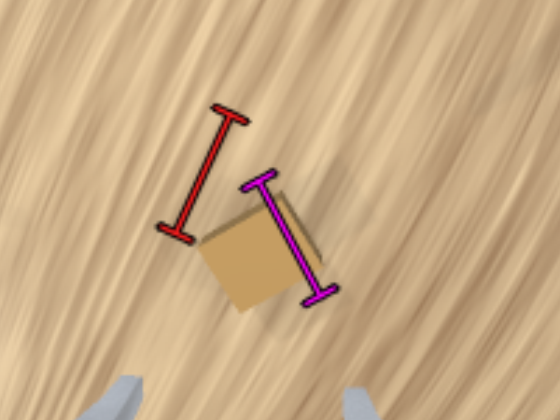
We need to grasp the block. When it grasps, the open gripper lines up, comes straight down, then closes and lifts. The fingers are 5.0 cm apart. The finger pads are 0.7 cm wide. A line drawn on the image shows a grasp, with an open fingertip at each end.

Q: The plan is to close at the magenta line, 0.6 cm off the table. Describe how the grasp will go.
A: It's held firmly, and lifts cleanly.
